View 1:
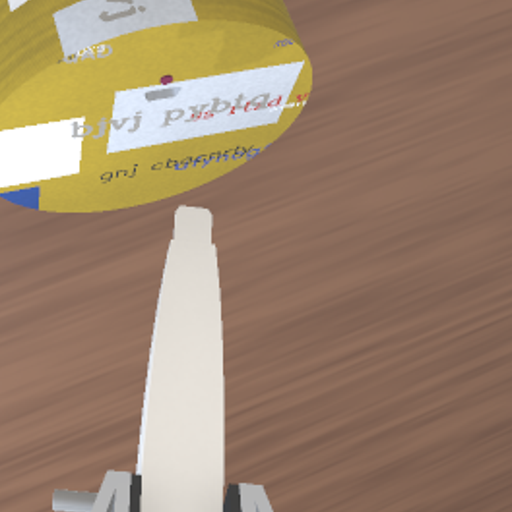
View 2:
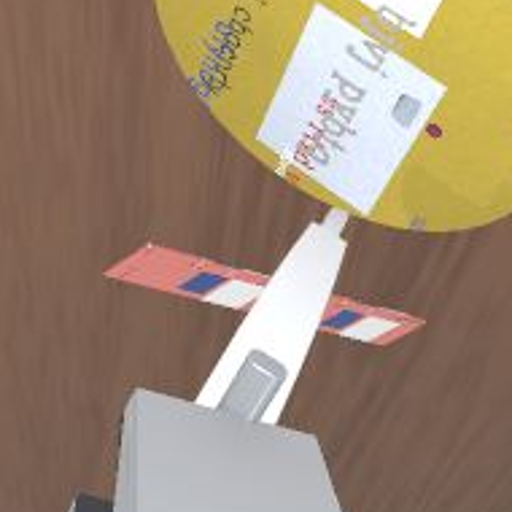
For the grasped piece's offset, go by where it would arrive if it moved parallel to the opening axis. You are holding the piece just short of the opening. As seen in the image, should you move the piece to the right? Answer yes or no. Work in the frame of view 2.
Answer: No
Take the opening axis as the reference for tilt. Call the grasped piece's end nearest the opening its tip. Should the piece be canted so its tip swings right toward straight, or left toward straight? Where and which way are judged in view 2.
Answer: Right
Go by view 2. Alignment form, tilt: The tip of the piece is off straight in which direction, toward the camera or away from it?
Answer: The tip is off straight by 21° away from the camera.
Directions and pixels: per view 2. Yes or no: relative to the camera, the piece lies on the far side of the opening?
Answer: No
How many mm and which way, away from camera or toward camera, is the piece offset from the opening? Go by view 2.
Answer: 1.5 mm toward the camera.
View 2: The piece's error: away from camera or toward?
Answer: Toward the camera.
